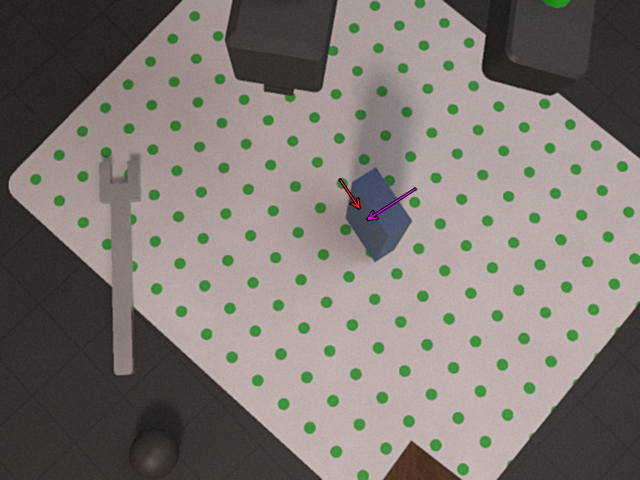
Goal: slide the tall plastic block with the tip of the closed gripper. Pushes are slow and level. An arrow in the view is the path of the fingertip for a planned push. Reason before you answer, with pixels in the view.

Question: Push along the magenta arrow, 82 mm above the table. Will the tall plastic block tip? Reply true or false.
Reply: Center of mass: [375, 219]
Path: [415, 189] to [368, 219]
The push is 82 mm up, and the edge of the base is 9 mm past the center of mass.
Tipping takes table friction over about 0.1, and most tables have more.
Answer: true
